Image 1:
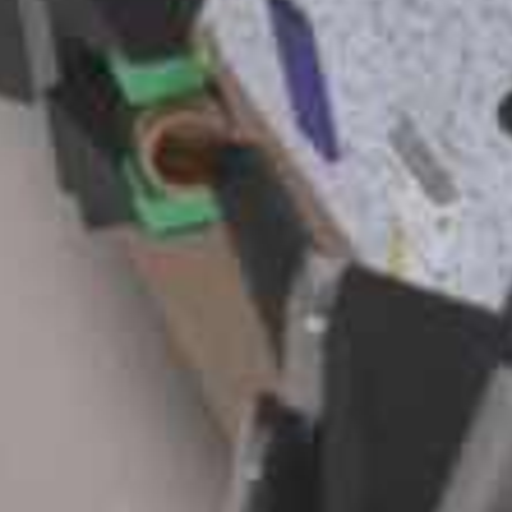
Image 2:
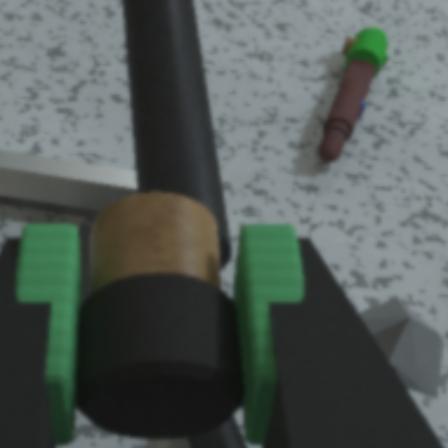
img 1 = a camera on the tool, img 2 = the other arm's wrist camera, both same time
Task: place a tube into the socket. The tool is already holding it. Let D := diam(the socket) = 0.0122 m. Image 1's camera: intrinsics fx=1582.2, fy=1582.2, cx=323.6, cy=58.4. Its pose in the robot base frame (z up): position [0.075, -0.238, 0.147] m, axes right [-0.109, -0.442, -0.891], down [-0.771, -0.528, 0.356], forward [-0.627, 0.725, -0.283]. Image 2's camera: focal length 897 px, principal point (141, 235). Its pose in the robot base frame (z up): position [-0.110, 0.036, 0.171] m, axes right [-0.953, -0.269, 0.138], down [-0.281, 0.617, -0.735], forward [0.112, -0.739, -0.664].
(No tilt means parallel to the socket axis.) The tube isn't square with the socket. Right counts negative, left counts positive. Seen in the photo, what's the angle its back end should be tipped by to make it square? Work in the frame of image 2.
-2°
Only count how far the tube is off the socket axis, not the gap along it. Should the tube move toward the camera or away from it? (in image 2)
toward
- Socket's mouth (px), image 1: (188, 154)
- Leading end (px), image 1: (240, 173)
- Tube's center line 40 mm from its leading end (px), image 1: (284, 270)
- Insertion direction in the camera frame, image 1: [-0.19, -0.32, 0.93]
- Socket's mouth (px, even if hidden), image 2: (153, 229)
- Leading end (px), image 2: (187, 256)
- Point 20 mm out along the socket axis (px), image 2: (149, 110)
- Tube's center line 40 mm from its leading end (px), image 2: (163, 50)
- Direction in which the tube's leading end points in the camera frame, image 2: [0.06, 0.80, -0.60]
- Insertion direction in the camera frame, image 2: [0.02, 0.81, -0.59]
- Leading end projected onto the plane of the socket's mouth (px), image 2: (188, 265)
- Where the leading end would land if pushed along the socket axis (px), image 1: (239, 170)
